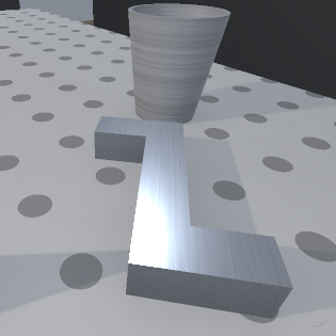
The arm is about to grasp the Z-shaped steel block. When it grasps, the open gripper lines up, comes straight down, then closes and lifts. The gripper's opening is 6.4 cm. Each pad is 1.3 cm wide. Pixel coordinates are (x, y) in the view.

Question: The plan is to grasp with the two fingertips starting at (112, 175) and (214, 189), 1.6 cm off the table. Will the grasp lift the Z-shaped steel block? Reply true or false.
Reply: true
